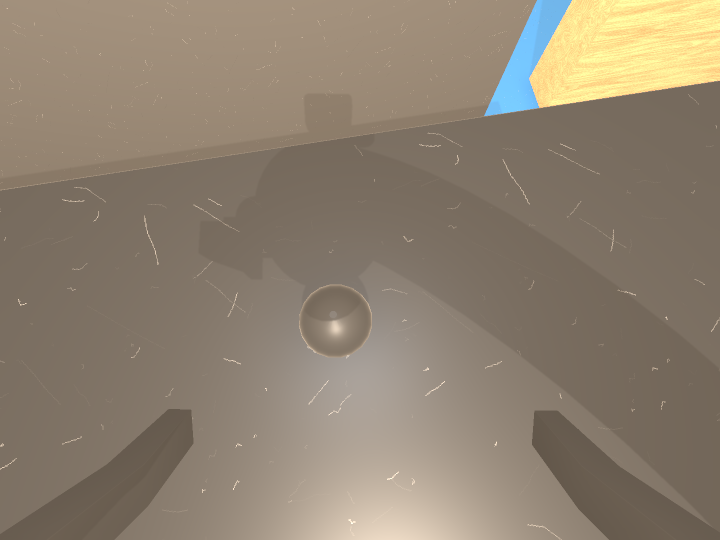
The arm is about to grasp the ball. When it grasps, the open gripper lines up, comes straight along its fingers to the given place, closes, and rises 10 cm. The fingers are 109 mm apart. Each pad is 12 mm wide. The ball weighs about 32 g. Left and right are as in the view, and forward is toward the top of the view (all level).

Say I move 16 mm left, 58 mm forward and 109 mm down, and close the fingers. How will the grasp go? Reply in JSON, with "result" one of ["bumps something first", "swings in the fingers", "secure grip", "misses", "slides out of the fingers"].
{"result": "secure grip"}

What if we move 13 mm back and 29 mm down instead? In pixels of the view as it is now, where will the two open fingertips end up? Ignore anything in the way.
[220, 455] and [504, 456]

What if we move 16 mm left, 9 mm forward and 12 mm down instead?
[165, 394] and [471, 395]

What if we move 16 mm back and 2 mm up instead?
[183, 482] and [542, 484]

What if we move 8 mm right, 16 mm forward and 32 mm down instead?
[249, 375] and [514, 376]
